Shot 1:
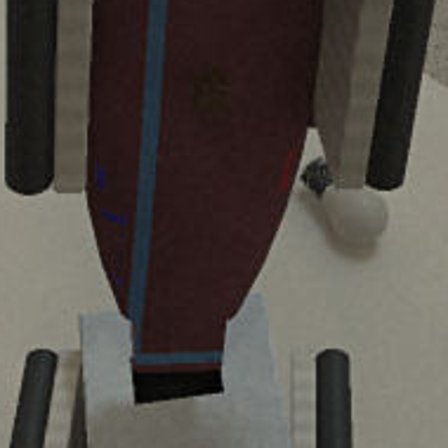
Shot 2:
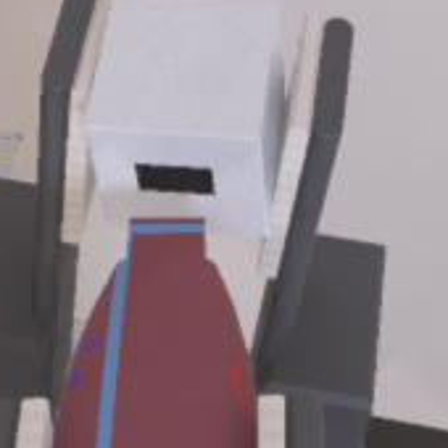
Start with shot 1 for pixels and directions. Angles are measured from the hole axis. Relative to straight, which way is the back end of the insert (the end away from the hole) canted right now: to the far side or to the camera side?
Far side
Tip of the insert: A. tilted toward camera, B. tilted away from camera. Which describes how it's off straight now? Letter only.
A
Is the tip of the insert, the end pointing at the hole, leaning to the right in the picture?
No
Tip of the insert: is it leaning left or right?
Left.
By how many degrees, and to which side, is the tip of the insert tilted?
6.8° to the left
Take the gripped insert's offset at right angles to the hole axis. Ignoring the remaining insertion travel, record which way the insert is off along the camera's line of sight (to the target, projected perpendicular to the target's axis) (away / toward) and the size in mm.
Toward, 1 mm
